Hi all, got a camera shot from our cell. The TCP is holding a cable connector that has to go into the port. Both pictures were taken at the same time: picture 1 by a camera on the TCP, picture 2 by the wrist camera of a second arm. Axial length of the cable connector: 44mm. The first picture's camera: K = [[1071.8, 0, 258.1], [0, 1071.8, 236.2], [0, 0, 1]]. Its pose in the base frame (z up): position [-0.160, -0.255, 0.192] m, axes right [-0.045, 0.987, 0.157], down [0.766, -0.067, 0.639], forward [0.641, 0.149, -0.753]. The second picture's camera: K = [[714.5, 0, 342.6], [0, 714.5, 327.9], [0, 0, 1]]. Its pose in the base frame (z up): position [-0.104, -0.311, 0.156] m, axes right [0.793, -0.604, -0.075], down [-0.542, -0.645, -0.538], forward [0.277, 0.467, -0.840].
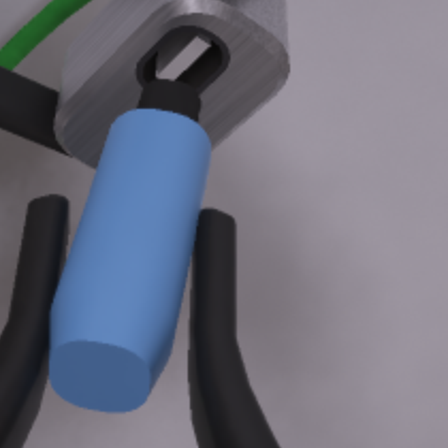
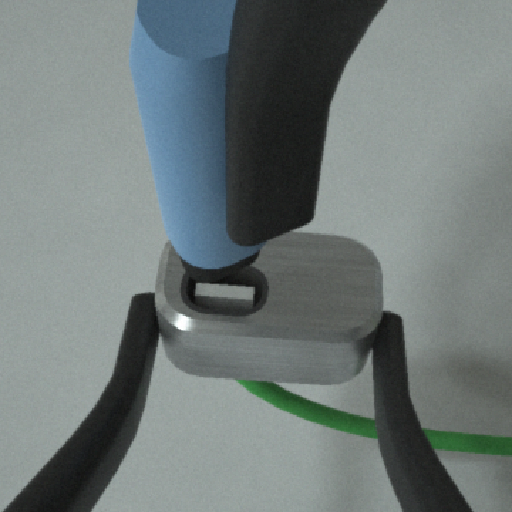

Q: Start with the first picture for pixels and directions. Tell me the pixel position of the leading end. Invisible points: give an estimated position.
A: (169, 115)
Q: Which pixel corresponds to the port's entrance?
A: (182, 65)
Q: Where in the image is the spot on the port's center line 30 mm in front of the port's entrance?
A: (174, 229)
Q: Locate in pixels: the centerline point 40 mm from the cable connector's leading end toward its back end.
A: (106, 350)
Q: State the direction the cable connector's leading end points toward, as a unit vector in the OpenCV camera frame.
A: [0.10, -0.67, 0.73]
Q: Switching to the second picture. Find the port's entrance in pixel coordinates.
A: (224, 288)
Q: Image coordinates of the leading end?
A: (220, 252)
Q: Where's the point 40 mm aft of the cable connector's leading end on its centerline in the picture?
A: (204, 42)
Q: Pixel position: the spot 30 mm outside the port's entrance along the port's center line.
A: (221, 149)
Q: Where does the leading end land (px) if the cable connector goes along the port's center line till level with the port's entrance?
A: (221, 297)
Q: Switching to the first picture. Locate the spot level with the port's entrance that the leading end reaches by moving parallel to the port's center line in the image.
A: (173, 56)
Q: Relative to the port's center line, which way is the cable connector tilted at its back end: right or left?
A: left
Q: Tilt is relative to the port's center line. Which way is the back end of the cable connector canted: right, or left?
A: It's canted left.
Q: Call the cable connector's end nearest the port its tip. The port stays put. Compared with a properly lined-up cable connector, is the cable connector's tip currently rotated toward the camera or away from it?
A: The tip is rotated 5° away from the camera.
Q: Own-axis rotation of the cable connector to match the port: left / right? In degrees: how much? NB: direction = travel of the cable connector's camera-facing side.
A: right, 33°
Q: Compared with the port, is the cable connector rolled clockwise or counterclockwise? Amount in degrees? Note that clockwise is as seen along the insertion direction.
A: counterclockwise, 33°
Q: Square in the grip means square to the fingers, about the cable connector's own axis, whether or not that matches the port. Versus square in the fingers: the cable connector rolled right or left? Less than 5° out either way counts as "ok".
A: ok
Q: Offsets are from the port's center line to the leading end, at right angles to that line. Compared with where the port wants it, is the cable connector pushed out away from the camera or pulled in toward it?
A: Pulled in
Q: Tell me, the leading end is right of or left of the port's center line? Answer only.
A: left
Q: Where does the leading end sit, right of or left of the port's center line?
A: left
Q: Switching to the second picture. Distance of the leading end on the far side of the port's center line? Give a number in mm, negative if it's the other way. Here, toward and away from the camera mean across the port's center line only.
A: -2
